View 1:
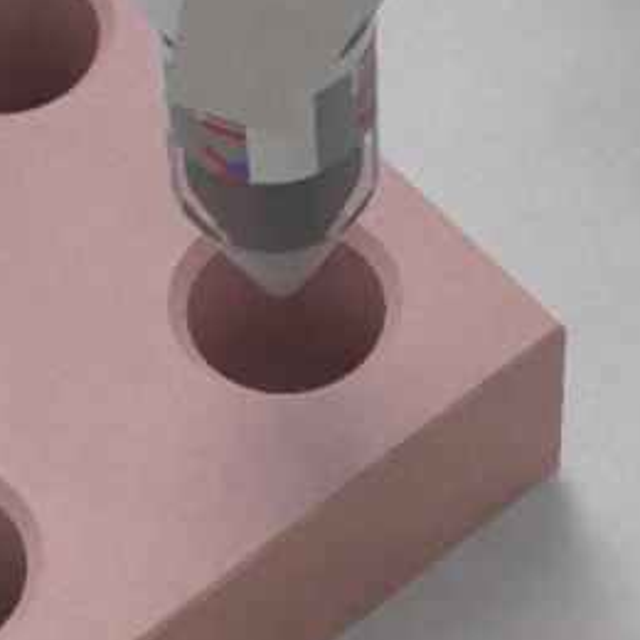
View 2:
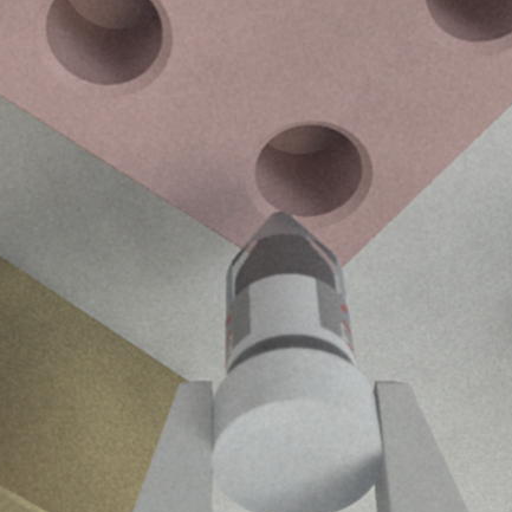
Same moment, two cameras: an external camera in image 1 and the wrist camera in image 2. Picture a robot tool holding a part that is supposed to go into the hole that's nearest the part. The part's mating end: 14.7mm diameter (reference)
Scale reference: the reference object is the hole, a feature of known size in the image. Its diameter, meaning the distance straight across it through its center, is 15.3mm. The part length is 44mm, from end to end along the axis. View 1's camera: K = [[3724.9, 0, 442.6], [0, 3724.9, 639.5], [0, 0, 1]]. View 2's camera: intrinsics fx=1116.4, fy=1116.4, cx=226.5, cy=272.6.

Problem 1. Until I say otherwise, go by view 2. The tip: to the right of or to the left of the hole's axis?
left
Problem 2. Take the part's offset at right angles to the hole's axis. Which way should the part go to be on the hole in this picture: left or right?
right
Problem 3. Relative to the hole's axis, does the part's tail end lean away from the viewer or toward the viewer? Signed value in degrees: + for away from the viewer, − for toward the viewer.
0.1
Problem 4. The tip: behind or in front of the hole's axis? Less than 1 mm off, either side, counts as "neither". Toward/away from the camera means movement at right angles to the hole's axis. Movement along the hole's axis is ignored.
neither
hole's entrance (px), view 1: (285, 300)
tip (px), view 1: (281, 274)
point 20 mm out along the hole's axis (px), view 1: (274, 141)
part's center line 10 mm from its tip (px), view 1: (276, 194)
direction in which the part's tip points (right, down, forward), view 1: [0.00, 0.48, 0.87]
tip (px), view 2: (280, 222)
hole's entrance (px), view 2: (309, 177)
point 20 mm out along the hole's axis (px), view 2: (318, 260)
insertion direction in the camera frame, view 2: [0.00, -0.60, 0.80]
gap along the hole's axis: 9.9 mm
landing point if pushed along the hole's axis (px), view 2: (277, 183)
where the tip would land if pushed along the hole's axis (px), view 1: (286, 349)
